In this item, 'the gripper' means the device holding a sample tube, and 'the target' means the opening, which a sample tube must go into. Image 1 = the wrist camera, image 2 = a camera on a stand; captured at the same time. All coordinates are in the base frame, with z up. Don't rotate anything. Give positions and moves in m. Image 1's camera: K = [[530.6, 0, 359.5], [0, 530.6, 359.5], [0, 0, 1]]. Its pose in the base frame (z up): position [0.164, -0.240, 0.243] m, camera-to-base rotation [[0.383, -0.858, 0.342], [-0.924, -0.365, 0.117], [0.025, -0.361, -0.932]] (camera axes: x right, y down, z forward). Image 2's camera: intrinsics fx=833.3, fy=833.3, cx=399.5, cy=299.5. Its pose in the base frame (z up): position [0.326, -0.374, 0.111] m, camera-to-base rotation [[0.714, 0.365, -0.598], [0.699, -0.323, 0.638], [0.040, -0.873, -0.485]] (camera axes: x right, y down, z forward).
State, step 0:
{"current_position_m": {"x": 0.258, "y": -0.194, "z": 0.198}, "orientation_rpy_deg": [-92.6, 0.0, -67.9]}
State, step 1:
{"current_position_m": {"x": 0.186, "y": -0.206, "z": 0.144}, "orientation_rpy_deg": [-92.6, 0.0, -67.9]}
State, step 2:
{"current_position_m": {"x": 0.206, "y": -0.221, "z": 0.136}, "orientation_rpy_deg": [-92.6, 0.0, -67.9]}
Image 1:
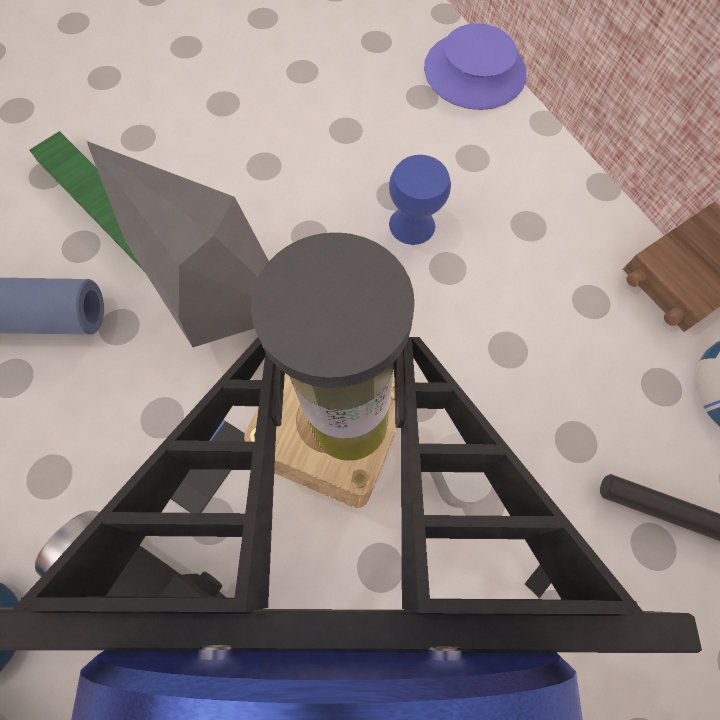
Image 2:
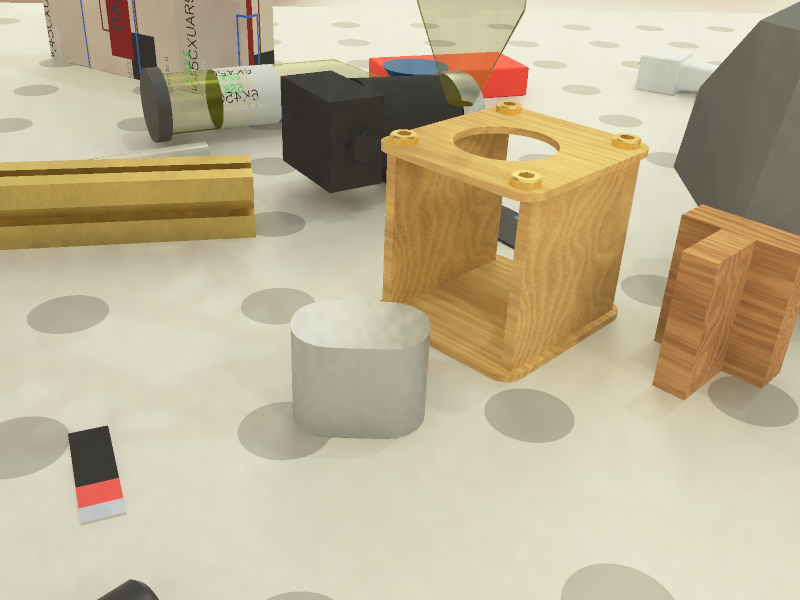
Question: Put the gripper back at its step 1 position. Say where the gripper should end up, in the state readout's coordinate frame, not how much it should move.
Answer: {"x": 0.186, "y": -0.206, "z": 0.144}
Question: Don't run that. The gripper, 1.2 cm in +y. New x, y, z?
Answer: {"x": 0.206, "y": -0.209, "z": 0.136}
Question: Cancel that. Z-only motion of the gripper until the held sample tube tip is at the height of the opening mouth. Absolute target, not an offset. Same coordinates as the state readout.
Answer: {"x": 0.206, "y": -0.221, "z": 0.126}
